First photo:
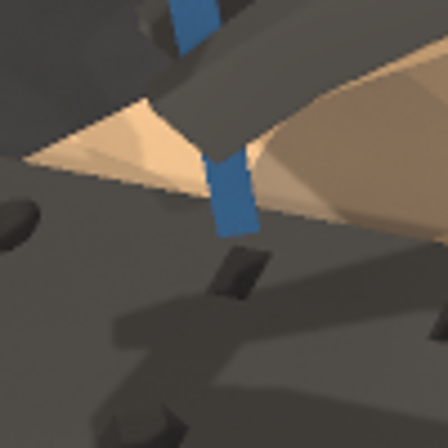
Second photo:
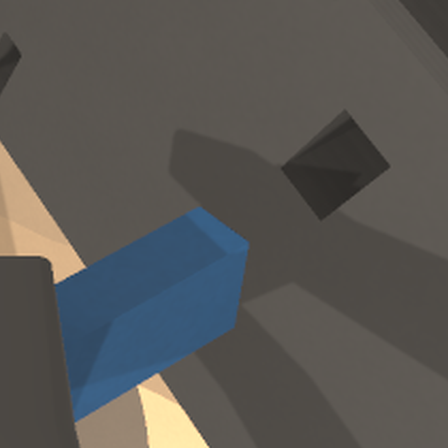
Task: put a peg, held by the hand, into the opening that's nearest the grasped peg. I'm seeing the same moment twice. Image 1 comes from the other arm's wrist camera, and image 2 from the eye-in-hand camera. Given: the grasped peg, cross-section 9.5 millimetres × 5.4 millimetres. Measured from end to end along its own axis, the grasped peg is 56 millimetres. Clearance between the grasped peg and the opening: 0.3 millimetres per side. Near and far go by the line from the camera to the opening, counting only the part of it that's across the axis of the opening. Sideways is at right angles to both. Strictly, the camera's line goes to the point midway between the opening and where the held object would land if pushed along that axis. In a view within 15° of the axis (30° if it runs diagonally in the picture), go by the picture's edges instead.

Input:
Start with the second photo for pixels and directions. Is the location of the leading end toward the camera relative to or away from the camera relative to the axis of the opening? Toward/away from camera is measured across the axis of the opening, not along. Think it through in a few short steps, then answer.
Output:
The second photo: leading end at x=219, y=266, opening at x=332, y=167
The first photo: leading end at x=236, y=211, opening at x=239, y=272
Let g be the gap along the axis, d the offset away from the second photo's camera, and s the offset downward in the second photo
s ≈ 2.5 mm
In the second photo it looks 11.2 mm out along the axis: 0.72 g + 0.69 d - 0.01 s = 11.2
In the first photo it looks 8.0 mm out along the axis: 0.75 g - 0.54 d - 0.38 s = 8.0
Solving: g = 13.5 mm, d = 2.2 mm
Answer: away
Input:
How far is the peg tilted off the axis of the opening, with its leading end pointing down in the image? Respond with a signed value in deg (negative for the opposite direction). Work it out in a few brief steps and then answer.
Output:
Leading end at x=219, y=266
10 mm back along its center line: x=124, y=320
If it were straight, that would be at x=127, y=319
The difference has a component of 0.1 px up in the image
At about 13.07 px/mm, that's 0.1 / 13.07 = 0.0 mm
Its tail end leans asin(0.0 / 10) = 0° that way
Answer: 0
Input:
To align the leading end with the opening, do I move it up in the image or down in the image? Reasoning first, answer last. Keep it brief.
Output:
Leading end at x=219, y=266, opening at x=332, y=167
Gap along the axis ≈ 13.6 mm
Pushed straight in, it lands at x=332, y=201
Its miss has a component of 30.0 px down in the image
Scale that way ≈ 11.89 px/mm
Offset = 30.0 / 11.89 = 2.5 mm
Answer: up
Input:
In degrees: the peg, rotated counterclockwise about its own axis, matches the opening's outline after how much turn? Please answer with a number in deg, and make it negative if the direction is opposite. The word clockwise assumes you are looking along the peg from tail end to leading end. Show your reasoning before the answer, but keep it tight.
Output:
Across its leading end, its midline runs from x=196, y=248 to x=244, y=285
Matched to the opening, that would run from x=200, y=239 to x=239, y=293
So it's rolled about 28° counterclockwise
Answer: -28
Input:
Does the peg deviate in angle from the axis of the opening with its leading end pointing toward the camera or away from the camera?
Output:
toward
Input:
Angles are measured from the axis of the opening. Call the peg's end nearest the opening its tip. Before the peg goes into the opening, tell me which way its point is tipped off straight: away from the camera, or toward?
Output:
Toward
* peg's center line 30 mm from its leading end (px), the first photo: x=199, y=32
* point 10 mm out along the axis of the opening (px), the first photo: x=230, y=216
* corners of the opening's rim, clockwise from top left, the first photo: x=233, y=244, x=273, y=252, x=245, y=300, x=204, y=292
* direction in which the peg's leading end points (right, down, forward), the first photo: [0.00, 0.65, 0.76]
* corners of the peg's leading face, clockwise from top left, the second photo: x=201, y=204, x=251, y=241, x=236, y=325, x=191, y=288
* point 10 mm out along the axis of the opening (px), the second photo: x=249, y=213
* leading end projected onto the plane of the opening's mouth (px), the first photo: x=247, y=287
